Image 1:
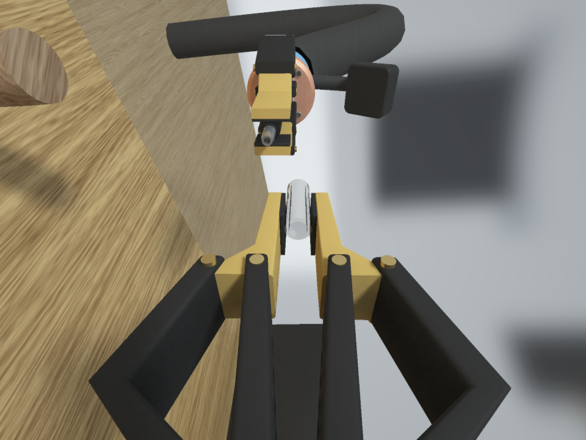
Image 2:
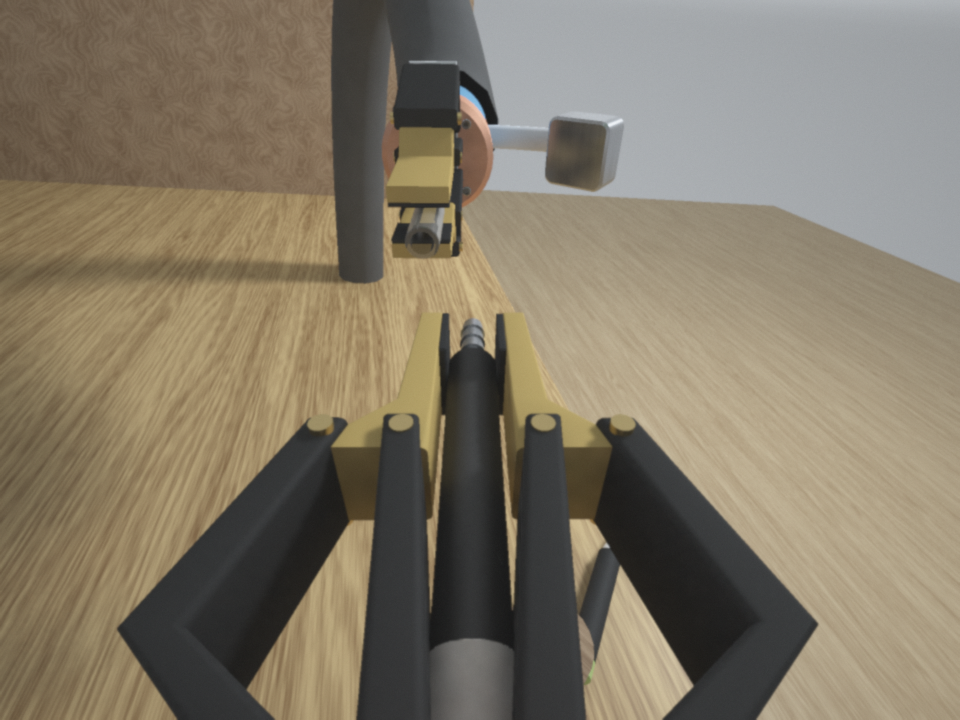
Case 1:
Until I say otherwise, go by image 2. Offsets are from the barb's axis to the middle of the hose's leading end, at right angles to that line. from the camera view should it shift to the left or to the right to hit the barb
to the right
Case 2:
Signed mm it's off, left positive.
18.8 mm
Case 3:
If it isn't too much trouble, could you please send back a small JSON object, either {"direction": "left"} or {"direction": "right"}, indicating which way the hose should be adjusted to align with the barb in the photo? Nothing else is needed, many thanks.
{"direction": "right"}
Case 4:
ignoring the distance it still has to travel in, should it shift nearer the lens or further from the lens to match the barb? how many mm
further from the lens, 15.3 mm
